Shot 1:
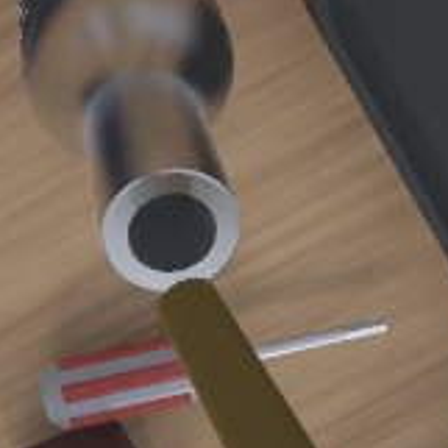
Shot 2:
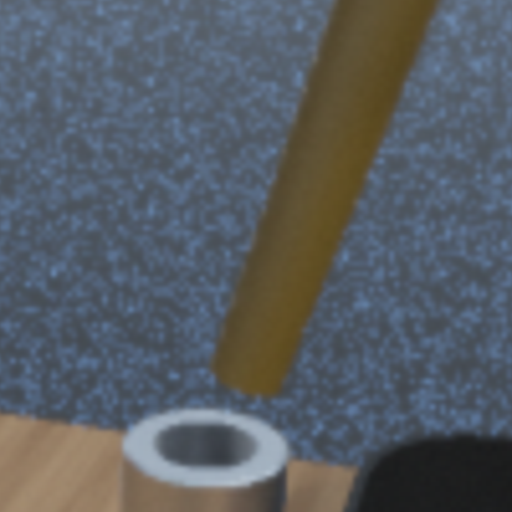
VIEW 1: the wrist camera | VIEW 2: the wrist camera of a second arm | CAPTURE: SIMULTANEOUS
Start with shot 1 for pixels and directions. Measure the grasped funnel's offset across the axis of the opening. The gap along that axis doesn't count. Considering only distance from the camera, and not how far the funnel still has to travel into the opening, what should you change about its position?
Move it closer to the camera
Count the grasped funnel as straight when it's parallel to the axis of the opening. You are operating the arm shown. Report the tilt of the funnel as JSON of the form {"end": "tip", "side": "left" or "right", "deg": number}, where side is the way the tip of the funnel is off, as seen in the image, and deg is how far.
{"end": "tip", "side": "left", "deg": 10.1}
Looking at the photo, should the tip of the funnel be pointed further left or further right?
It should be pointed further right.
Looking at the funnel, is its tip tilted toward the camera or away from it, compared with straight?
toward
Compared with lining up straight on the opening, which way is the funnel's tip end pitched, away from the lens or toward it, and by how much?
Toward the lens, 13.0°
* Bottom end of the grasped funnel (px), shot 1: x=186, y=302
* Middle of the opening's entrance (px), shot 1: x=172, y=233
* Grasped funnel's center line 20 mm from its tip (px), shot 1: x=245, y=408
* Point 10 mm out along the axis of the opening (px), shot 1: x=182, y=271
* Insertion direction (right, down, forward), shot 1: [-0.26, -0.50, 0.83]
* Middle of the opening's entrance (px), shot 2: x=205, y=444
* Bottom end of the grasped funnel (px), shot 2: x=244, y=379
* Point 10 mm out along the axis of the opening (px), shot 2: x=209, y=366
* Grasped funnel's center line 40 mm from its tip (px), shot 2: x=369, y=44
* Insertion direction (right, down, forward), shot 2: [-0.03, 0.90, 0.43]
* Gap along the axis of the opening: 9.9 mm
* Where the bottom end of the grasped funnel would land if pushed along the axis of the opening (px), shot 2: x=240, y=457
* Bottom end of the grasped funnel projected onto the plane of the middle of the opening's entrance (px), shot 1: x=176, y=263
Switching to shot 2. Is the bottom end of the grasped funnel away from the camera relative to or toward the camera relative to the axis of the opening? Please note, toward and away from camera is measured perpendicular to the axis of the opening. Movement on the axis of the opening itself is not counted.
Toward
